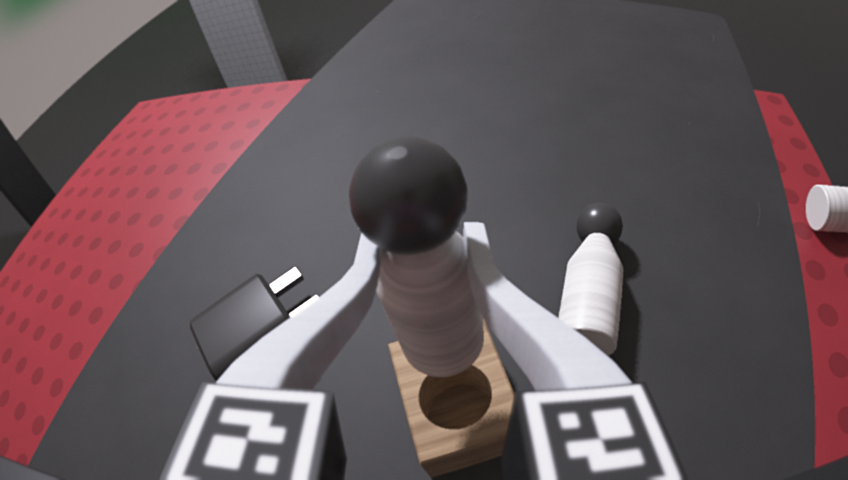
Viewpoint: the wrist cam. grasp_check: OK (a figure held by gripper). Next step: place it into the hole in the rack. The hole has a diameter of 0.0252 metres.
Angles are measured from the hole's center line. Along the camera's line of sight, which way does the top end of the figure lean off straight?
Toward the camera
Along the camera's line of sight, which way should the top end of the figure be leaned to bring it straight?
Away from the camera
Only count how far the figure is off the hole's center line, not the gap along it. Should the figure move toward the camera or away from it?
toward
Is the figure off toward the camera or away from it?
away
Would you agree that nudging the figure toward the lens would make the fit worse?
No
